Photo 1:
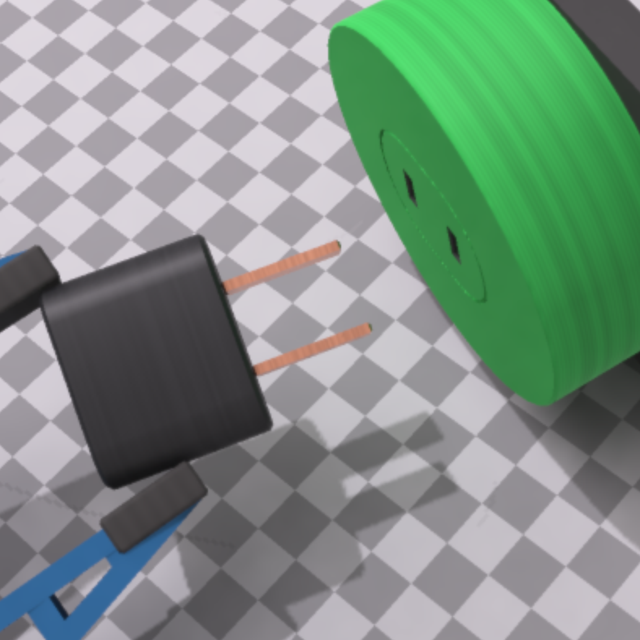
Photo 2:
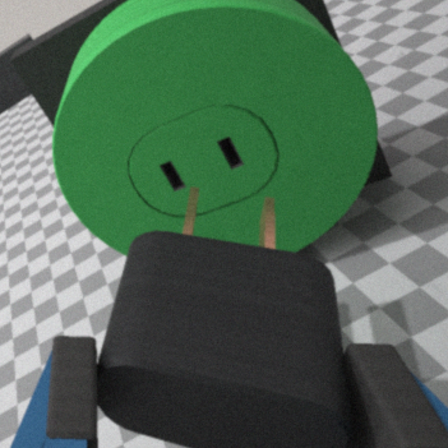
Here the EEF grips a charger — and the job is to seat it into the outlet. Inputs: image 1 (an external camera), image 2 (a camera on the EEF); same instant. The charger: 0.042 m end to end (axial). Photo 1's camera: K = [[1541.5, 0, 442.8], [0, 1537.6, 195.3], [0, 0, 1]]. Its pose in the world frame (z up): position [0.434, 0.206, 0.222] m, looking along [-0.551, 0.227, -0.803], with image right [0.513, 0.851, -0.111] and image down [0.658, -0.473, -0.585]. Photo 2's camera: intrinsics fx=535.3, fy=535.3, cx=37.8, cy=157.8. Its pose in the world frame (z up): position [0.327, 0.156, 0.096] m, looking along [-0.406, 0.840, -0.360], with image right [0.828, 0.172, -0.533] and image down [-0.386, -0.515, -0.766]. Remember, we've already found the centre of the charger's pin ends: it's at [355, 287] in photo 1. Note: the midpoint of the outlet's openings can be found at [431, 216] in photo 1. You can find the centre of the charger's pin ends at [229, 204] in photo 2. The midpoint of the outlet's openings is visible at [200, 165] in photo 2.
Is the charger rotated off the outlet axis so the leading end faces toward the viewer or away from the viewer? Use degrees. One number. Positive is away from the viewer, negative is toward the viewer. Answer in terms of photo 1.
-5
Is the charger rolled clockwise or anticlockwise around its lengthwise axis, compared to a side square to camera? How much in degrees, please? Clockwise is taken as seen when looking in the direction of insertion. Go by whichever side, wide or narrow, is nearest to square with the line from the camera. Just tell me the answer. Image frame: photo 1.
5 deg anticlockwise
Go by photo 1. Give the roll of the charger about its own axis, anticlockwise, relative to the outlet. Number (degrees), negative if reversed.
-29
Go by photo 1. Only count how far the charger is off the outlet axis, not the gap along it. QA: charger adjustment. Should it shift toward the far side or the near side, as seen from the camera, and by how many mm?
Far side, 2 mm
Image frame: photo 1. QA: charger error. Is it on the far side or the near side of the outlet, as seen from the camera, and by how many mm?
Near side, 2 mm
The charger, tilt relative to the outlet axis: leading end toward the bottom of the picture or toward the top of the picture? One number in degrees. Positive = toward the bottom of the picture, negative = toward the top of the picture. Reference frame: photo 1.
9
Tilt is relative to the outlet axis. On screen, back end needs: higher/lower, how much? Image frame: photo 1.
Lower, 9°
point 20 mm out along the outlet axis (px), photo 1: [314, 281]
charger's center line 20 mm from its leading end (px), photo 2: [222, 286]
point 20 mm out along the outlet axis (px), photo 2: [210, 224]
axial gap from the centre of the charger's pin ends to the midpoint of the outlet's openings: 15 mm
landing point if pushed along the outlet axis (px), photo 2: [220, 160]
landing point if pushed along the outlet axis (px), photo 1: [445, 236]
